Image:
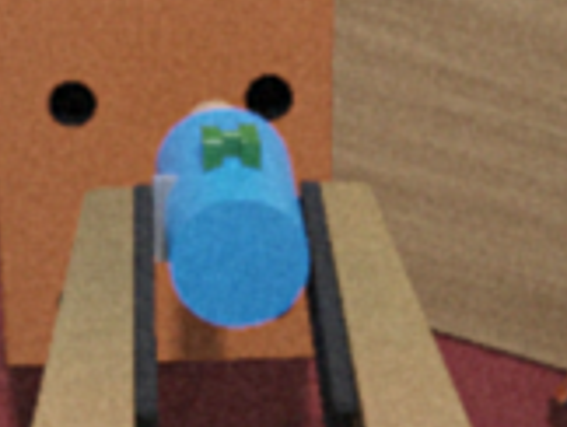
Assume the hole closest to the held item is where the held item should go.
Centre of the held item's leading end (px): (213, 125)
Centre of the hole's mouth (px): (268, 98)
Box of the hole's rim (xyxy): [243, 73, 294, 122]
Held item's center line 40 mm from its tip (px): (236, 247)
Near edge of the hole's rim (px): (262, 74)
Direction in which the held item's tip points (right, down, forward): [0.00, -0.24, 0.97]
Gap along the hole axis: 15.9 mm
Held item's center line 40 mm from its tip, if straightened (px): (236, 245)
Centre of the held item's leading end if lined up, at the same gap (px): (280, 131)
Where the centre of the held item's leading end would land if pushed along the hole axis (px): (207, 92)
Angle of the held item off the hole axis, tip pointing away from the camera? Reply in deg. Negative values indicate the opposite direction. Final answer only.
0
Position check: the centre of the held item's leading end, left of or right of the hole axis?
Left
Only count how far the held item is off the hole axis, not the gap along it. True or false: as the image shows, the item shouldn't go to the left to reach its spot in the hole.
True
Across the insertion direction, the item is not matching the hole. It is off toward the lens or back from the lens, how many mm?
Toward the lens, 3.4 mm.
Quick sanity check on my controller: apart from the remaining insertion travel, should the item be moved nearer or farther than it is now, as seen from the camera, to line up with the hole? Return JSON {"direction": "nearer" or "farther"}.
{"direction": "farther"}
